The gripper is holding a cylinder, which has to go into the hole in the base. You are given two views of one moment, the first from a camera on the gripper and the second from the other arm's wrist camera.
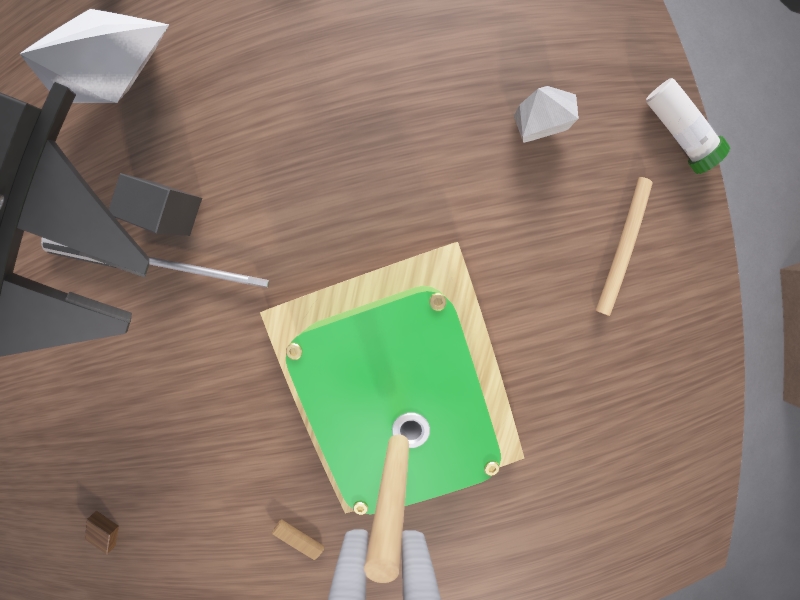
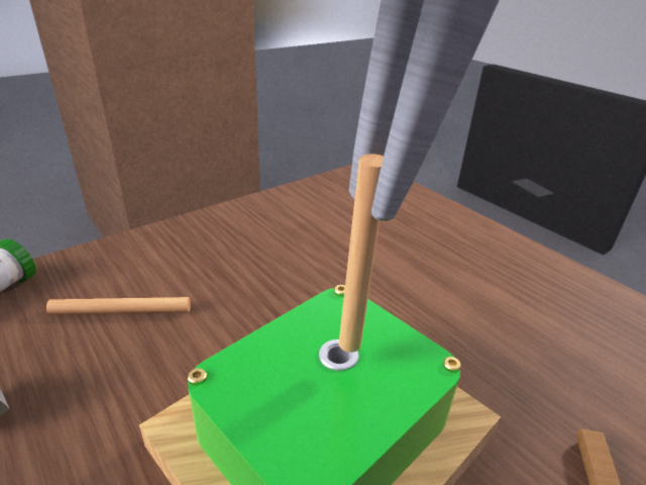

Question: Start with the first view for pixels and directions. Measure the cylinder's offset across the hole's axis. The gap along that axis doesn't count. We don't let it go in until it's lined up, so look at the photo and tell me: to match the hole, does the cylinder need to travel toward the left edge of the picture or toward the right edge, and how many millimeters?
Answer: Toward the right edge, 5 mm
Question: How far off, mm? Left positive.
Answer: 5 mm
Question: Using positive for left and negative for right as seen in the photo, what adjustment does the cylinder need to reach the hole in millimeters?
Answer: -5 mm
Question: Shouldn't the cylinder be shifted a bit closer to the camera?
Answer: Yes
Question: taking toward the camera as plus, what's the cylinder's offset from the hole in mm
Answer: -1 mm
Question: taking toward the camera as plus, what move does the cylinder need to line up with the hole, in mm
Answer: +1 mm
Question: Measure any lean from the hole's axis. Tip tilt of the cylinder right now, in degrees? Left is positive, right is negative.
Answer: -2.6°
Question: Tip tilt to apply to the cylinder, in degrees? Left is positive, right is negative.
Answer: +2.6°
